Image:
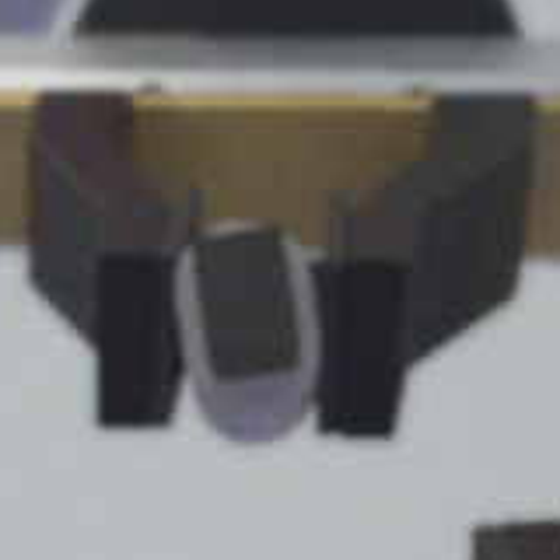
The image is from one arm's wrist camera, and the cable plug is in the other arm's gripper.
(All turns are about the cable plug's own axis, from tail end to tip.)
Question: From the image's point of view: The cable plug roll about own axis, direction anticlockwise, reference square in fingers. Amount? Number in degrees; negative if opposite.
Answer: +12

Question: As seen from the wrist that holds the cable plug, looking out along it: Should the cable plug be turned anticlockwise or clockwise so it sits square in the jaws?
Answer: Anticlockwise

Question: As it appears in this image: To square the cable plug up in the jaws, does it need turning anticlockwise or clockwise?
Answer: Clockwise

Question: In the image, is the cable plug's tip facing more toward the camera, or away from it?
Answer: Toward

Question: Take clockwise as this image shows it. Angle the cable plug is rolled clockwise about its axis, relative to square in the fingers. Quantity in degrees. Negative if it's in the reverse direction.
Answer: -12
